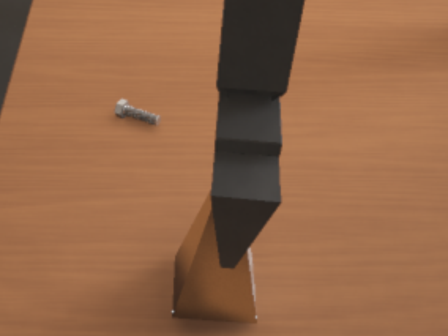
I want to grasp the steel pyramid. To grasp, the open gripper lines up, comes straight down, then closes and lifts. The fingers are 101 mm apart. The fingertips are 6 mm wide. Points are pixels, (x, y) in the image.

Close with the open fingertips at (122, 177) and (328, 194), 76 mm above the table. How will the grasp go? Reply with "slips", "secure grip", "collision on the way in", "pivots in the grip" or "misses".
secure grip
